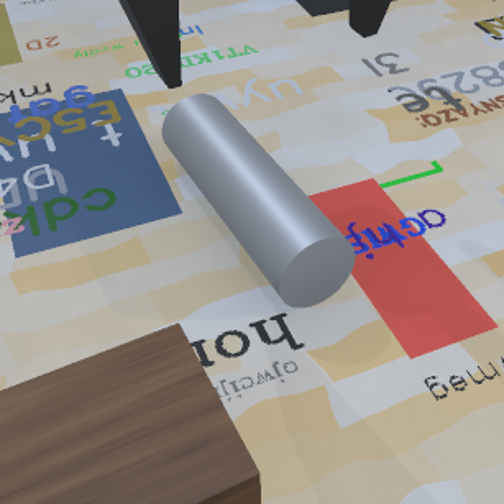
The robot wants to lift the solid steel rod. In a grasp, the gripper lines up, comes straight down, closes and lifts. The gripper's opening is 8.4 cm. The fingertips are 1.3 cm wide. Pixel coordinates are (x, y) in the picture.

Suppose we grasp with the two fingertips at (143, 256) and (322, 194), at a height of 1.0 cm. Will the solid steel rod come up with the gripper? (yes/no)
yes
